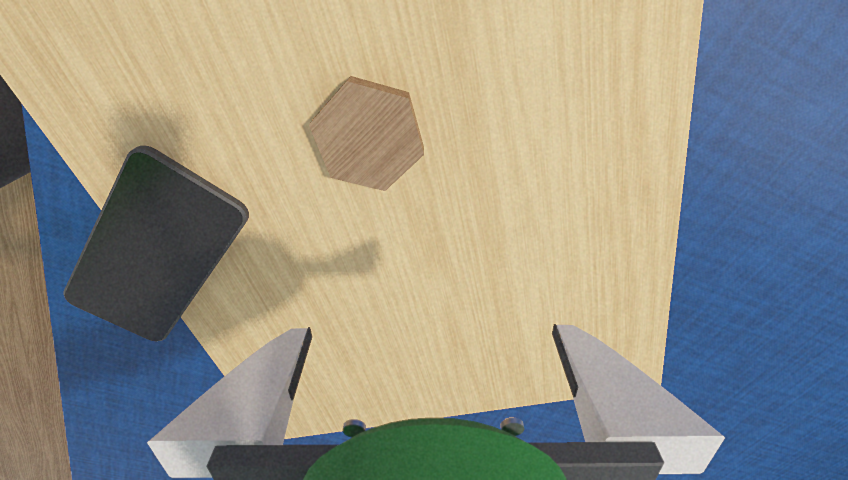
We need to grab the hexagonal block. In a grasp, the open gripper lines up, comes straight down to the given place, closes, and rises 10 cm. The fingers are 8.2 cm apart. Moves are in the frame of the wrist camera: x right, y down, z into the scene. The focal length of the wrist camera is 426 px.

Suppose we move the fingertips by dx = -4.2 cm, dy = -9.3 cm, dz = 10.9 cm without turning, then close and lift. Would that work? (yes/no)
yes
